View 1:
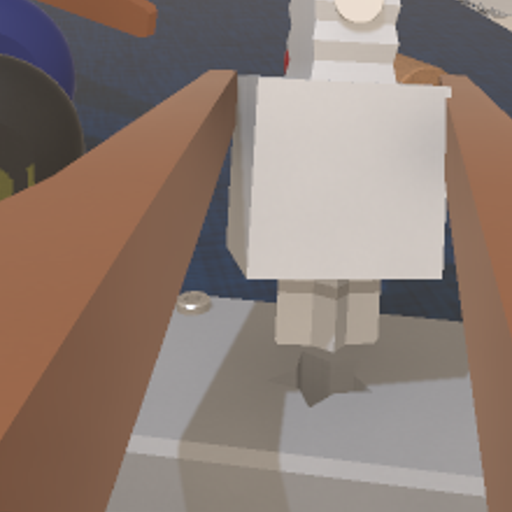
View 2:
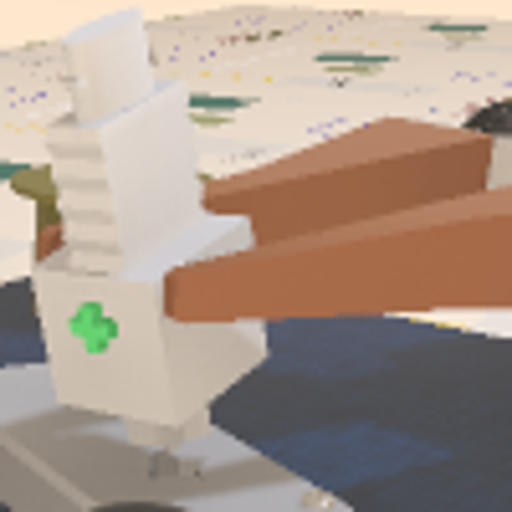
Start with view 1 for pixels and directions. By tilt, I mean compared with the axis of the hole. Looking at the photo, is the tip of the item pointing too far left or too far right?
It's pointing too far left.

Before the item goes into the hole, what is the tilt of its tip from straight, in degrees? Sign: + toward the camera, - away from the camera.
+15°

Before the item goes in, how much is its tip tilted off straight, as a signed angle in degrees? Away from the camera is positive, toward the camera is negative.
-15°
